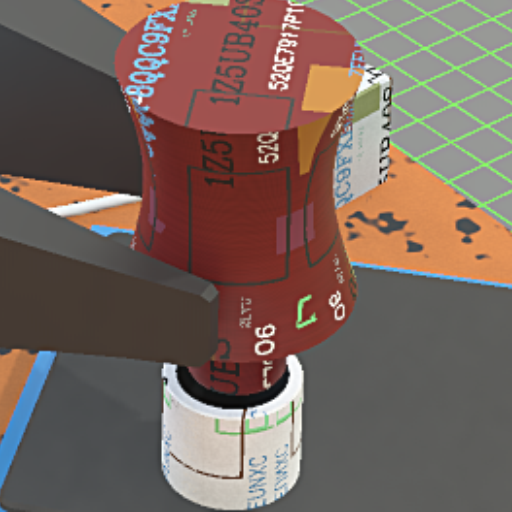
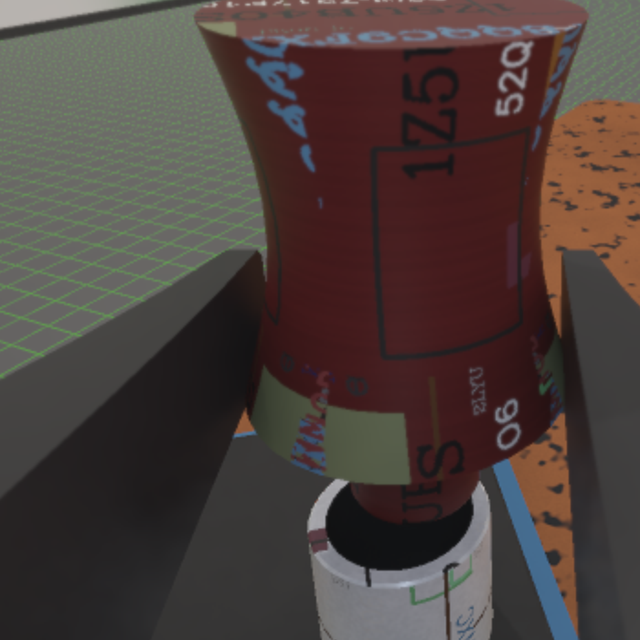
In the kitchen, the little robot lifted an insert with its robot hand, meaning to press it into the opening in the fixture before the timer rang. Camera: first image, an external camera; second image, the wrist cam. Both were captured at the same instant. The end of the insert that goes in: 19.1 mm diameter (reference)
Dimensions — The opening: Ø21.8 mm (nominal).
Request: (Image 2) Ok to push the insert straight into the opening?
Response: Not yet. Move the insert 3 mm left and 1 mm closer to the camera. Then push it straight in.

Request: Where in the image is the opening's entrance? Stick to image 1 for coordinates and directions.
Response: [232, 372]

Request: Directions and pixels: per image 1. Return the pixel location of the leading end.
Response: [236, 363]

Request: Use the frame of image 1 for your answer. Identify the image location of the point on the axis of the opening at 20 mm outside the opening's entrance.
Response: [234, 288]

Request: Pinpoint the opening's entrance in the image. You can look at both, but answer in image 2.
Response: [400, 511]

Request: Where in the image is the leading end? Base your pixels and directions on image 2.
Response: [415, 478]

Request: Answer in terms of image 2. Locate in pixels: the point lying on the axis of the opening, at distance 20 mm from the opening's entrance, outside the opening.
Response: [392, 399]

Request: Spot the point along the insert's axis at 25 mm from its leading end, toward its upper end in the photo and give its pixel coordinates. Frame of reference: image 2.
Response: [410, 333]

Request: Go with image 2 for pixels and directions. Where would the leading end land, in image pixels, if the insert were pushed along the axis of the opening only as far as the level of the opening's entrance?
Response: [417, 502]

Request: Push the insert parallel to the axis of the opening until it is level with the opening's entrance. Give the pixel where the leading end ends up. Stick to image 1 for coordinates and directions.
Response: [236, 382]

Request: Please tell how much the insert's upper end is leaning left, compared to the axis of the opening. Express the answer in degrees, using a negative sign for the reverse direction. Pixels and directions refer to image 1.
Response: 1
